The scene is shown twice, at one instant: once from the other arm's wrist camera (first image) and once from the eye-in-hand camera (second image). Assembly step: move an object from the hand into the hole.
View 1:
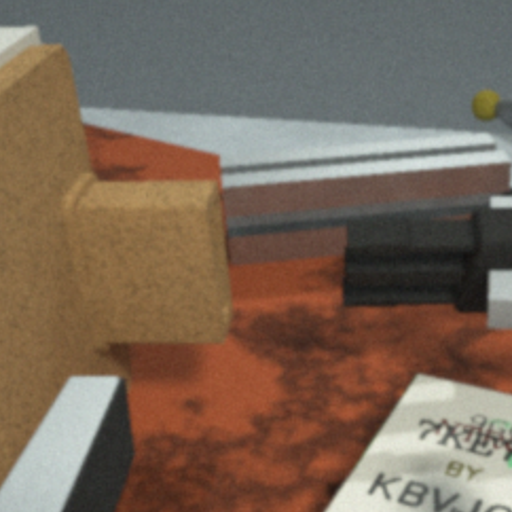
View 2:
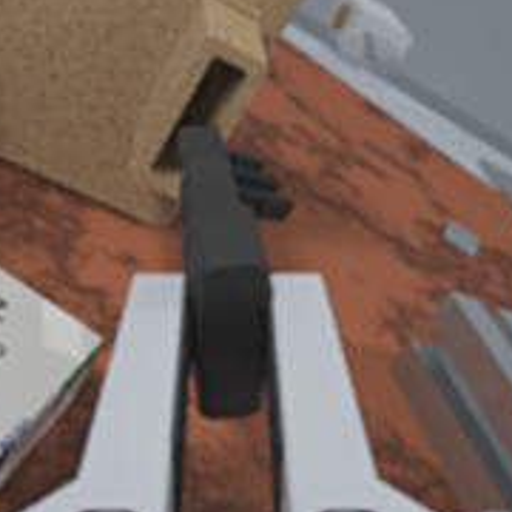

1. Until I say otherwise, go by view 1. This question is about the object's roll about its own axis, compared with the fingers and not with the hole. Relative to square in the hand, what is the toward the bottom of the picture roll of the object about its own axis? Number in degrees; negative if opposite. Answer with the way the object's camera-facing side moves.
0

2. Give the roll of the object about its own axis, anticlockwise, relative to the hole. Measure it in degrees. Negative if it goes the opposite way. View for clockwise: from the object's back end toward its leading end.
30

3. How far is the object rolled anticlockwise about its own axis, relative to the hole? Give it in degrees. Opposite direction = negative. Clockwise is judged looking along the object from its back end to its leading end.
30

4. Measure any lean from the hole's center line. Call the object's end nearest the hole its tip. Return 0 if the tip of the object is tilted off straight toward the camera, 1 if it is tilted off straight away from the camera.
0

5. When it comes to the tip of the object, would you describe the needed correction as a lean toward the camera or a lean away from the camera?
Away
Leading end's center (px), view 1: (344, 265)
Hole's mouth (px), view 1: (220, 264)
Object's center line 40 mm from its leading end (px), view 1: (507, 262)
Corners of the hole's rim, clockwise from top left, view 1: (216, 197), (230, 309), (224, 327), (209, 212)
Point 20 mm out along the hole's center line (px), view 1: (301, 264)
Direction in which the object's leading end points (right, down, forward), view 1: [-1.00, 0.02, -0.07]
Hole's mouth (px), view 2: (197, 123)
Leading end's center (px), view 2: (199, 188)
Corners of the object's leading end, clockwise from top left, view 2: (177, 127), (219, 125), (219, 243), (181, 246)
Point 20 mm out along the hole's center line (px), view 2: (199, 163)
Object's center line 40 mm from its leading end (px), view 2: (229, 331)
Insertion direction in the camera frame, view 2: [-0.05, -0.53, 0.85]
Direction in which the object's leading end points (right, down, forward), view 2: [-0.14, -0.62, 0.78]
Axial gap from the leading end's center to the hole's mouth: 30.4 mm
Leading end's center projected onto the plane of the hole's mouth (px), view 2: (196, 125)
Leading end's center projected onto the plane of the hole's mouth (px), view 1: (220, 265)

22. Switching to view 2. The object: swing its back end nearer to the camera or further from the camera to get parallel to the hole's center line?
Nearer

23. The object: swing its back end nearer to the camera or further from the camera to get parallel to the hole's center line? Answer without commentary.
Nearer
